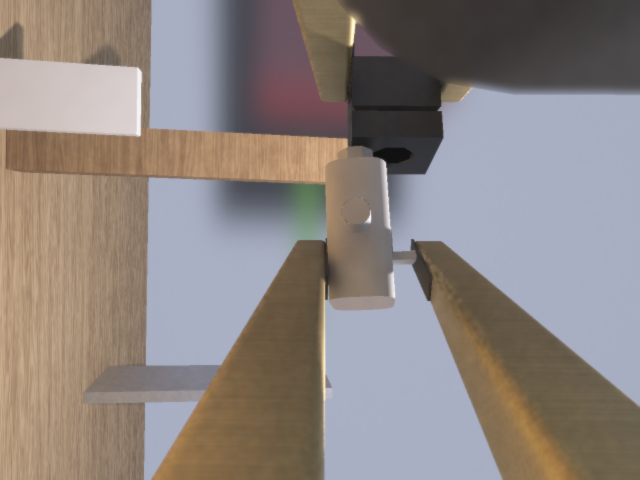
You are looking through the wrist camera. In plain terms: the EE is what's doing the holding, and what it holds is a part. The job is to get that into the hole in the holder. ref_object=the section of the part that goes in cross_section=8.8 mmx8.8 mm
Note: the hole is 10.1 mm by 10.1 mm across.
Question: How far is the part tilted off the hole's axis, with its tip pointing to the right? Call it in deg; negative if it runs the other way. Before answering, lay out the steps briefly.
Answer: Tip at [355, 153]
30 mm back along its center line: [360, 268]
If it were straight, that would be at [356, 268]
The difference has a component of 4.5 px to the right
At about 4.21 px/mm, that's 4.5 / 4.21 = 1.1 mm
Its rear end leans asin(1.1 / 30) = 2° that way, so its tip points to the left
So: -2
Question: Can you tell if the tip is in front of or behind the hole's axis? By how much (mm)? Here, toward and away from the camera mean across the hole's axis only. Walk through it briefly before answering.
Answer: Tip at [355, 153], hole at [391, 157]
Gap along the axis ≈ 0.8 mm
Pushed straight in, it lands at [355, 150]
Its miss has a component of 8.0 px toward the viewer
Scale that way ≈ 1.71 px/mm
Offset = 8.0 / 1.71 = 4.7 mm
So: in front, 4.7 mm
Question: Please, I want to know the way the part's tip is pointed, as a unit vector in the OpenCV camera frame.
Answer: [-0.02, -0.96, 0.28]
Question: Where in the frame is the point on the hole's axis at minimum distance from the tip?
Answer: [391, 160]
